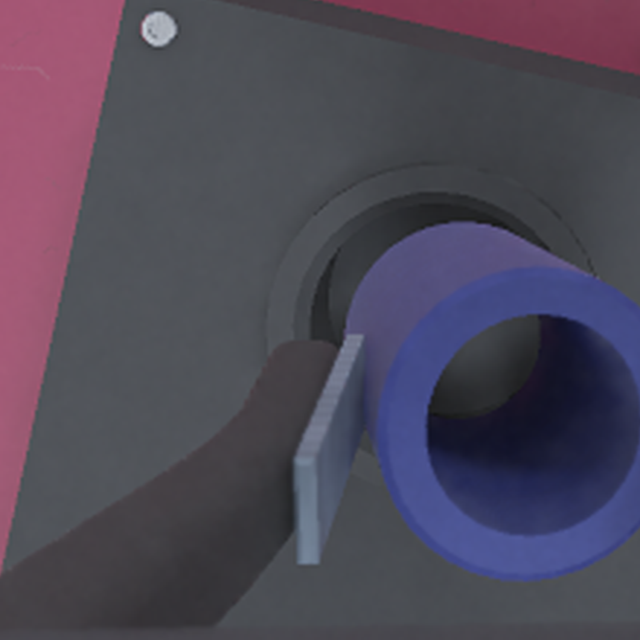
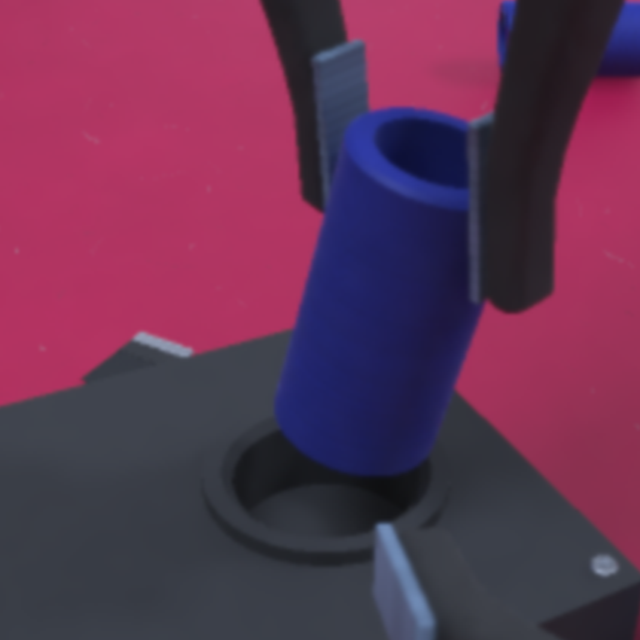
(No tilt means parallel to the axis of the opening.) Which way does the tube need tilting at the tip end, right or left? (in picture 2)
Right
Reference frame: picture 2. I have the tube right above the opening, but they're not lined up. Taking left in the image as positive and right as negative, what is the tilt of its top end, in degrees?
-13°
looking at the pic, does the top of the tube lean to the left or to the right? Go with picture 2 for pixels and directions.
right
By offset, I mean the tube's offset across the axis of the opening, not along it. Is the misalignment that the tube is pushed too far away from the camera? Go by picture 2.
No
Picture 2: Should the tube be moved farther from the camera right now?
Yes
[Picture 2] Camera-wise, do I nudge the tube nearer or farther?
farther
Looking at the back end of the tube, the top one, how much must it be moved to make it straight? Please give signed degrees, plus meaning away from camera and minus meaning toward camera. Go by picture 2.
+5°
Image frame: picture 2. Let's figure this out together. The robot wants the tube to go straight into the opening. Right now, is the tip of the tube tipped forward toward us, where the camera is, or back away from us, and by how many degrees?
Back away from us, 5 degrees.
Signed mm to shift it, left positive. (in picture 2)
5.0 mm
